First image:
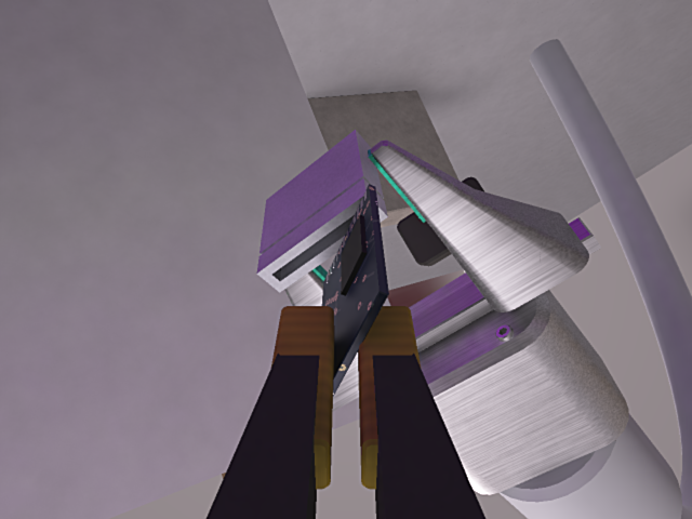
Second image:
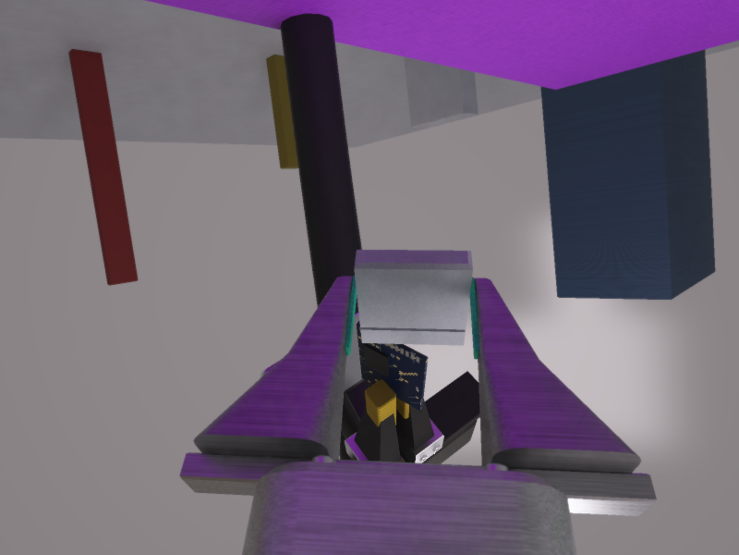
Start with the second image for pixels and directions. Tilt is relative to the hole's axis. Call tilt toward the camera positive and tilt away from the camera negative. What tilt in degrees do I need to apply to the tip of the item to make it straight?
-7°
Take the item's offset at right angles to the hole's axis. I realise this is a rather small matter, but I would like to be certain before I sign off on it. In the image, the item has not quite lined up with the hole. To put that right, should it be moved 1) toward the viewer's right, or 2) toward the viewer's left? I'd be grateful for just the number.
1
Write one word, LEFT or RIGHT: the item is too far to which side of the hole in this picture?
LEFT
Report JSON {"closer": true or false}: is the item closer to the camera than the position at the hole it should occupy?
{"closer": true}
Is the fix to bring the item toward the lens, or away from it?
Away from the lens, 1 mm.
